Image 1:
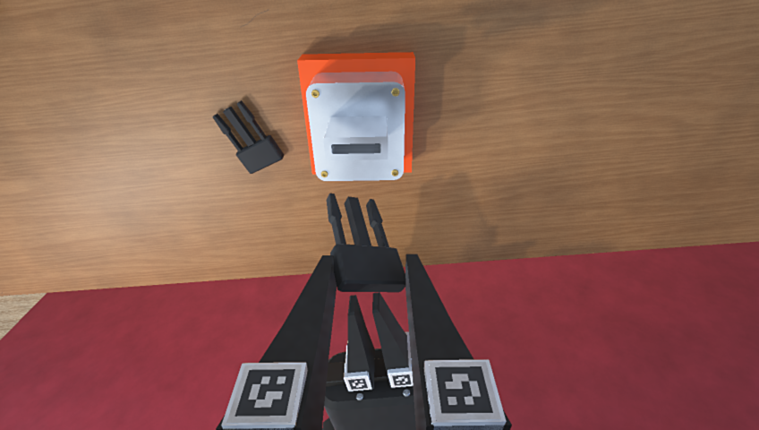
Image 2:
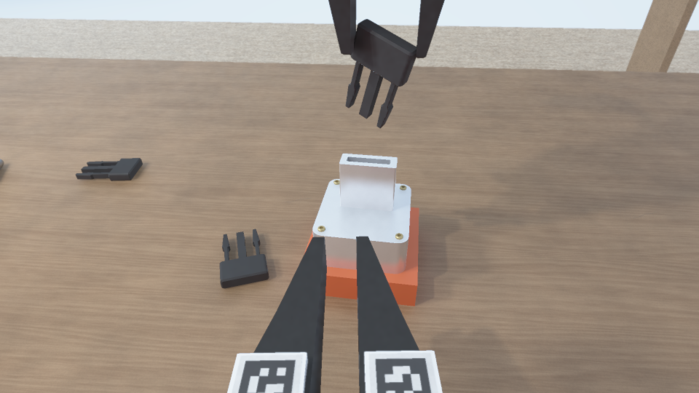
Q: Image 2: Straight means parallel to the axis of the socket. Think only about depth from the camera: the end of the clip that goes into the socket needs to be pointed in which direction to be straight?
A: Toward the camera
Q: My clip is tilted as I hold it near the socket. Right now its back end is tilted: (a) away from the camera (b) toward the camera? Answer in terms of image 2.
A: b
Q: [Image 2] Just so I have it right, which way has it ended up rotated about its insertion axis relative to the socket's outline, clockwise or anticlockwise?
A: Clockwise
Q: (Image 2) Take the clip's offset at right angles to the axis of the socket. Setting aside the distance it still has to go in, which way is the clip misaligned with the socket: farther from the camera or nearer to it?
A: Nearer
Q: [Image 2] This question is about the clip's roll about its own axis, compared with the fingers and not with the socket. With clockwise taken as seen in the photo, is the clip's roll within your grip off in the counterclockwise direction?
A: No
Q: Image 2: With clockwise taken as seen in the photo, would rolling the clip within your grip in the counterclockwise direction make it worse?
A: No
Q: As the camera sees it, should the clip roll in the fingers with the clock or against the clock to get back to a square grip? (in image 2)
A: against the clock
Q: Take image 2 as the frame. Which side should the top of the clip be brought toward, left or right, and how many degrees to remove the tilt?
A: Left, 11.7°
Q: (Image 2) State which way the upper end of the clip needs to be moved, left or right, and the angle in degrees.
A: Left, 11.7 degrees
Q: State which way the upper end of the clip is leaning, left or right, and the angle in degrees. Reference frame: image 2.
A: Right, 11.7 degrees
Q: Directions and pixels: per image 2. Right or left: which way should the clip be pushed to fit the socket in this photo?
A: It should be pushed to the right.
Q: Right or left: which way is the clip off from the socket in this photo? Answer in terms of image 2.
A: It's off to the left.
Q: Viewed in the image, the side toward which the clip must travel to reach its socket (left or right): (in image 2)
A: Right
